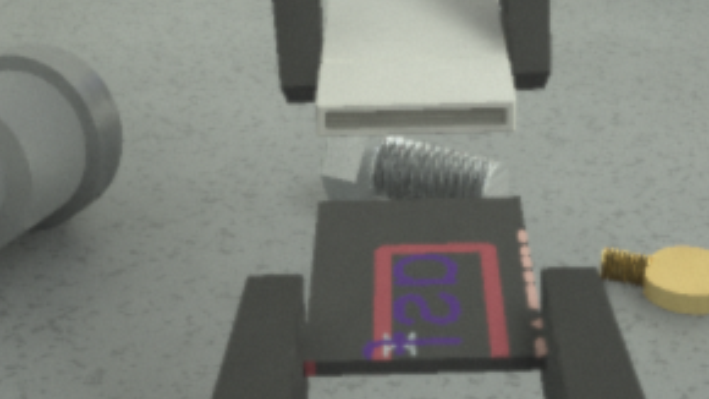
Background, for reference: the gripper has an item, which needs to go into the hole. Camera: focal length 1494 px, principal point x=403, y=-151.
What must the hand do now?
It's lined up and straight, so slide it straight in.
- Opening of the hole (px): x=416, y=118
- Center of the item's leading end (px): x=419, y=206
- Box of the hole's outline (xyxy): [324, 107, 507, 129]
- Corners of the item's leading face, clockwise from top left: x=318, y=200, x=519, y=195, x=520, y=211, x=318, y=216
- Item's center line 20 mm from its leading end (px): x=422, y=298
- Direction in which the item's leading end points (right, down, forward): [-0.01, -0.26, 0.97]
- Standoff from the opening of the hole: 23.8 mm
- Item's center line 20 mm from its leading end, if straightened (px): x=422, y=298
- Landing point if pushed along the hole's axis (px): x=416, y=118
